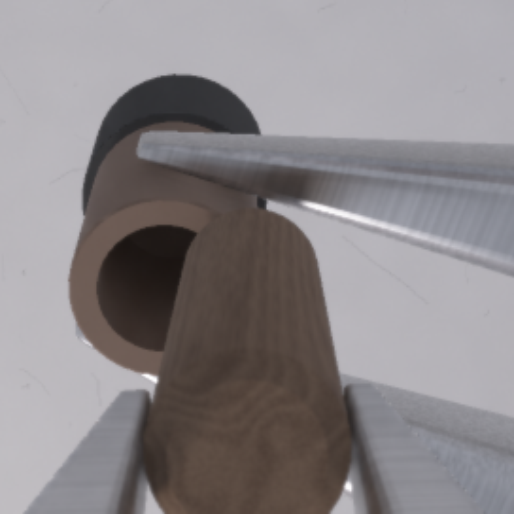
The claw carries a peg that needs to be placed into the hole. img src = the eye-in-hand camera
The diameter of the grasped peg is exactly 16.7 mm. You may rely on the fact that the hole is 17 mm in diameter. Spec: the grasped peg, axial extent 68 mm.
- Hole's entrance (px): [164, 288]
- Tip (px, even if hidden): [251, 272]
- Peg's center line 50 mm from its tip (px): [248, 391]
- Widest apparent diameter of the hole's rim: 136 px
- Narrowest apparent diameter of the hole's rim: 126 px
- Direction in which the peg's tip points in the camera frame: [-0.02, -0.04, 1.00]
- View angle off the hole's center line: 23.0°
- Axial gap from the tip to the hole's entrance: 2.0 mm
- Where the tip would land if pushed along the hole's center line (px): [251, 266]

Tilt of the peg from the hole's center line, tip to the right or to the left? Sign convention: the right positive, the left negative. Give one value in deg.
1.4

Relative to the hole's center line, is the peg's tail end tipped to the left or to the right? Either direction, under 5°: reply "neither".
neither

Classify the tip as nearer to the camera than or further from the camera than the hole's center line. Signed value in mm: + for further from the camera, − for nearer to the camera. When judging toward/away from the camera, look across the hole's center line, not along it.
-3.5

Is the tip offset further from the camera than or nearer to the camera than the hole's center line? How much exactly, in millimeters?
Nearer, 3.5 mm

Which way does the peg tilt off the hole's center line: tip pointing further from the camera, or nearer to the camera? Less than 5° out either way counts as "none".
Further

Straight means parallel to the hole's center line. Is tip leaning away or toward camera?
away
